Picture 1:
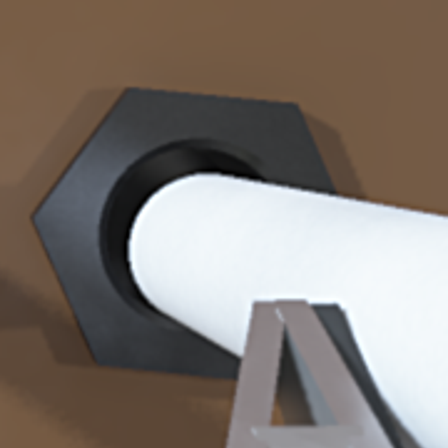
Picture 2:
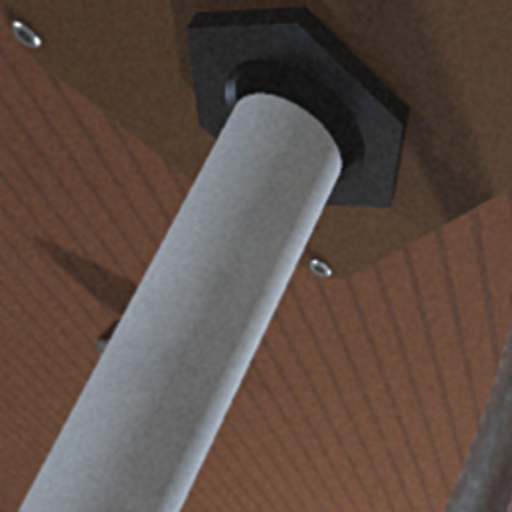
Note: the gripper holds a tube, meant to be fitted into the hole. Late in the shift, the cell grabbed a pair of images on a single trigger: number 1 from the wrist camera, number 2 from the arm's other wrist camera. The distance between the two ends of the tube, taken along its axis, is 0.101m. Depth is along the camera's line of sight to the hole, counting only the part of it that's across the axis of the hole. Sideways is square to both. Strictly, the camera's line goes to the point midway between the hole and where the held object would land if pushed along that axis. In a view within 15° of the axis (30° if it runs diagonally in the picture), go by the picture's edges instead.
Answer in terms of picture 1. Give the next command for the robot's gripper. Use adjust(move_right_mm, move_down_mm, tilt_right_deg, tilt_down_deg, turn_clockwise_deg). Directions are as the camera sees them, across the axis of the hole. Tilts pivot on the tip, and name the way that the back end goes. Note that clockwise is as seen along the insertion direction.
adjust(-0.1, -1.3, 0, 0, 0)
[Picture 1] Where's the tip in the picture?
(206, 249)
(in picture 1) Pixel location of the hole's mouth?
(197, 235)
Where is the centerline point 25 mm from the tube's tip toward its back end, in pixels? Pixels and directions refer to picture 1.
(264, 271)
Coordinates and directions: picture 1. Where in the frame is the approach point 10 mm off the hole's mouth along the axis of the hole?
(217, 242)
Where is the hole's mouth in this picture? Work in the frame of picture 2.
(295, 124)
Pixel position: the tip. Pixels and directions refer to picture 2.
(287, 142)
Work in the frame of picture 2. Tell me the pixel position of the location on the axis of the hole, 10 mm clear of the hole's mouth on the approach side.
(272, 171)
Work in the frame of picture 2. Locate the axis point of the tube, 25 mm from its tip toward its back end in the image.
(225, 266)
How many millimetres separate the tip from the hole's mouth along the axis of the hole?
5 mm
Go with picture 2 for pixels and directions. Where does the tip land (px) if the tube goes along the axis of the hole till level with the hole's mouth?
(298, 120)
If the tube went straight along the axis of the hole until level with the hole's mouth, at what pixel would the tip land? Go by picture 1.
(197, 246)
